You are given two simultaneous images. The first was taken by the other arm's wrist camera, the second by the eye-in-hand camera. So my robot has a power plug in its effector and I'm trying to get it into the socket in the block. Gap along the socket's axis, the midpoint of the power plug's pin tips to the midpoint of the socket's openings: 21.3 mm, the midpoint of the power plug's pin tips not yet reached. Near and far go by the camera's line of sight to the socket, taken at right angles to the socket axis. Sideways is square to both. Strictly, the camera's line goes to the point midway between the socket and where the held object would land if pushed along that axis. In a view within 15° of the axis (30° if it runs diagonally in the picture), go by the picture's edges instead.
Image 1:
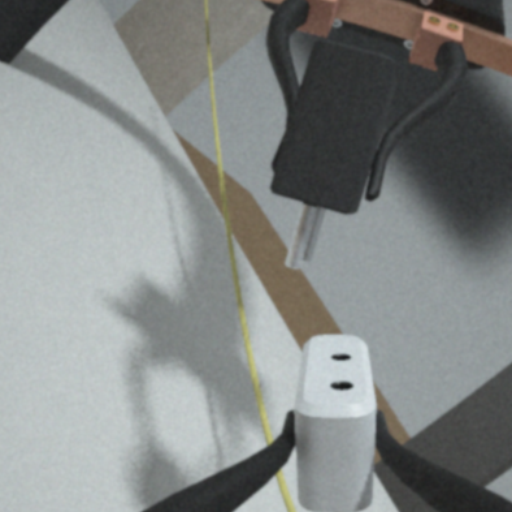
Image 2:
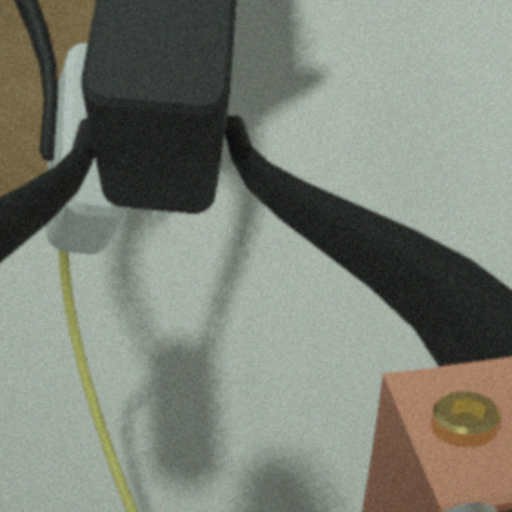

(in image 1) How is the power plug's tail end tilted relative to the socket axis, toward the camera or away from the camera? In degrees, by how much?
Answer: 3 degrees away
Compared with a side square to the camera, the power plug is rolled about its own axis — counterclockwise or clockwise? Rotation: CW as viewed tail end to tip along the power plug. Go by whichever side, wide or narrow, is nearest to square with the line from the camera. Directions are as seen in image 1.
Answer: clockwise
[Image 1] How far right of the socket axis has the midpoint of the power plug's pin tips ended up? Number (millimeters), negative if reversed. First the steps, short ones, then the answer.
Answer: Tip at [298, 263], socket at [341, 370]
Gap along the axis ≈ 21.3 mm
Pushed straight in, it lands at [299, 334]
Its miss has a component of 41.3 px left
Scale that way ≈ 3.65 px/mm
Offset = 41.3 / 3.65 = 11.3 mm
Final answer: -11.3
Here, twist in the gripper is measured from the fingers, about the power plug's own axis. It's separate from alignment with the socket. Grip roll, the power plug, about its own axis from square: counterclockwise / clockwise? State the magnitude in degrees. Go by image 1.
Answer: 7 degrees clockwise
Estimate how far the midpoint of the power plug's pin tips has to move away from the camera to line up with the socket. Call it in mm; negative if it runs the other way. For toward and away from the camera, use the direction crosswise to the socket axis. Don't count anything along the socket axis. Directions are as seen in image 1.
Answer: -29.2
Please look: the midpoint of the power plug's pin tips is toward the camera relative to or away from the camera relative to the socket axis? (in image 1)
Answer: away
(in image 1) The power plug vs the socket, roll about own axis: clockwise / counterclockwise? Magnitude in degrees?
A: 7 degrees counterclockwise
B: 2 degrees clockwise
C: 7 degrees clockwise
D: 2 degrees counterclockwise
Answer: C
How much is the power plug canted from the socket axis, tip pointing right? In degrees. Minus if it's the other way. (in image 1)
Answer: -17
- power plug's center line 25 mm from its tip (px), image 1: [322, 180]
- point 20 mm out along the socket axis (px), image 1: [341, 292]
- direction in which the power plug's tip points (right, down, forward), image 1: [-0.28, 0.92, 0.26]
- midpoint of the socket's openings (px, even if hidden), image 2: [94, 107]
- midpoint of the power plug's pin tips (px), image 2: [165, 174]
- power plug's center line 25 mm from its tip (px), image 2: [164, 123]
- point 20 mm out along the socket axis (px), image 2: [111, 64]
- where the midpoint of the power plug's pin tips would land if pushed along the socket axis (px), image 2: [141, 212]
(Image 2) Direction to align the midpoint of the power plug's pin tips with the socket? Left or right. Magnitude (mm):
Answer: 22.4 mm left
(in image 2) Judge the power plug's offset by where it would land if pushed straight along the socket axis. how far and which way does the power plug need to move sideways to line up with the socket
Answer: 22.4 mm left
